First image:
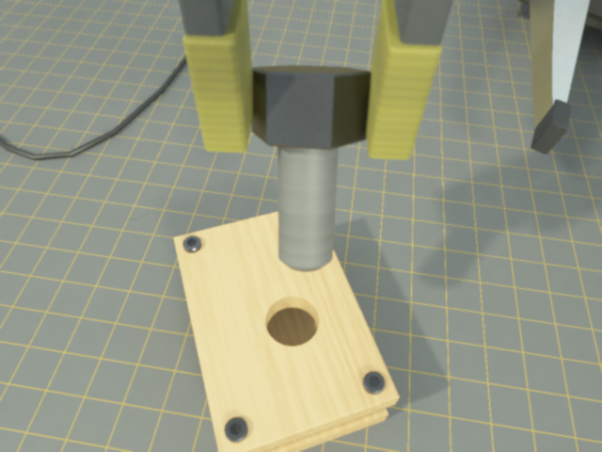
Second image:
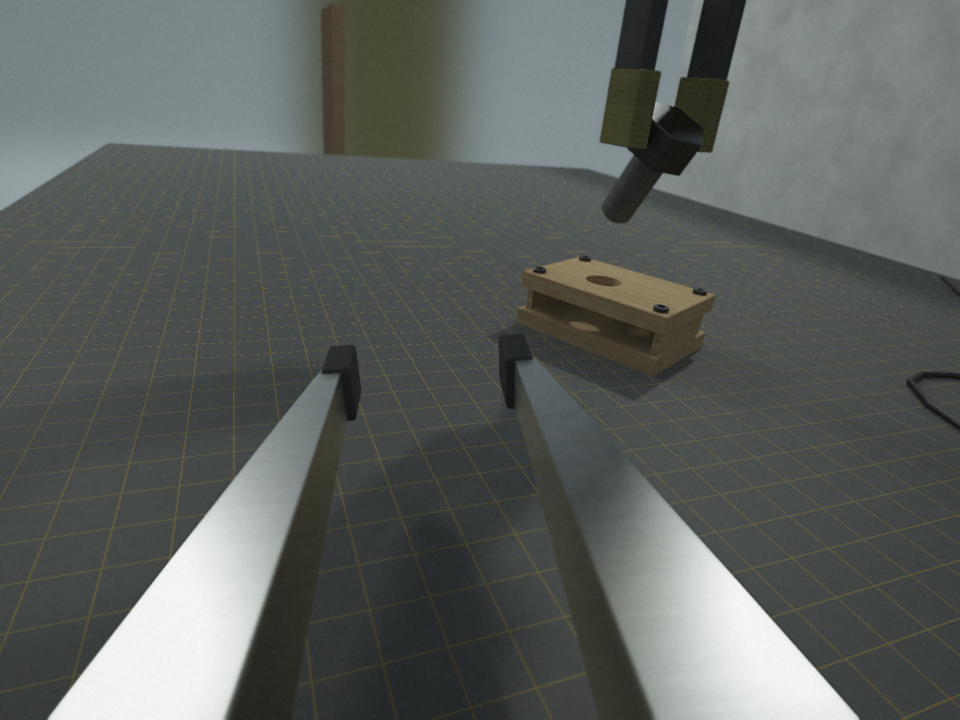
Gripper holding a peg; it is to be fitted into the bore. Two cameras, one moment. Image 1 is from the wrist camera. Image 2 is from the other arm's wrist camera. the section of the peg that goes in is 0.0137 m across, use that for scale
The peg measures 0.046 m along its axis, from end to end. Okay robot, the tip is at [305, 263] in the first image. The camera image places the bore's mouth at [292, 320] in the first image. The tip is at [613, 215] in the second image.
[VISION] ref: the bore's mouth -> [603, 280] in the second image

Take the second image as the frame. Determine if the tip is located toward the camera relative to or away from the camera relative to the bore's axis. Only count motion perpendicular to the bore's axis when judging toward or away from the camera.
Toward

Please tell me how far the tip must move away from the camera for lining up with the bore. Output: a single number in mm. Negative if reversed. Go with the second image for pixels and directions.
3

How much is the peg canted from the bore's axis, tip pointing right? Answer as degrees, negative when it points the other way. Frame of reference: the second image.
-20.9

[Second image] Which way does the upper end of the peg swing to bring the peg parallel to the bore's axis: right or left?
Left

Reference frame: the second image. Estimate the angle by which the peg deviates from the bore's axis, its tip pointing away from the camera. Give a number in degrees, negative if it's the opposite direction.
23.9

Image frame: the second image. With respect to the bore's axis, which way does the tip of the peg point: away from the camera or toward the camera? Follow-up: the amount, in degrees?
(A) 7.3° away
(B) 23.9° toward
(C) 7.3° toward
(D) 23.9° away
D

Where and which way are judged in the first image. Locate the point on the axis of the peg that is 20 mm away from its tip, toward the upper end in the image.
[307, 186]

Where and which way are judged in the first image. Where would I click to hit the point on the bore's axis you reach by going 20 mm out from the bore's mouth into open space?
[292, 288]

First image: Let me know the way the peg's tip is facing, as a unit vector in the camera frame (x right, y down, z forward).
[-0.02, 0.92, 0.38]

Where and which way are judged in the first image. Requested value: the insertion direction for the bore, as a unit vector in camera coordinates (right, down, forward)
[-0.02, 0.59, 0.81]

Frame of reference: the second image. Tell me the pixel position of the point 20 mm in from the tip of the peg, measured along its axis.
[638, 178]

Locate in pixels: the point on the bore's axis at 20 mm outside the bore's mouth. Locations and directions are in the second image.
[611, 237]

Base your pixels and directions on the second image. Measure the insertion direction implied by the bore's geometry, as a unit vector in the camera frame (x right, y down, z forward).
[-0.09, 0.90, 0.42]

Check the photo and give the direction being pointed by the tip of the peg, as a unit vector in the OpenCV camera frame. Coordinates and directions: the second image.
[-0.33, 0.56, 0.76]

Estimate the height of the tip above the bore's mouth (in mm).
30

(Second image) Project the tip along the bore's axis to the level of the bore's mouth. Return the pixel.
[600, 282]

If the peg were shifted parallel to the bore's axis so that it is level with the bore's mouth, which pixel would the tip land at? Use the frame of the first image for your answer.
[302, 315]

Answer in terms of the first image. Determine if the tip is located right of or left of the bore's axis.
Right

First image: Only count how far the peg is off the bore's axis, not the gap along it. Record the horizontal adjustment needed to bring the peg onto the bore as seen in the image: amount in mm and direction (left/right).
3 mm left
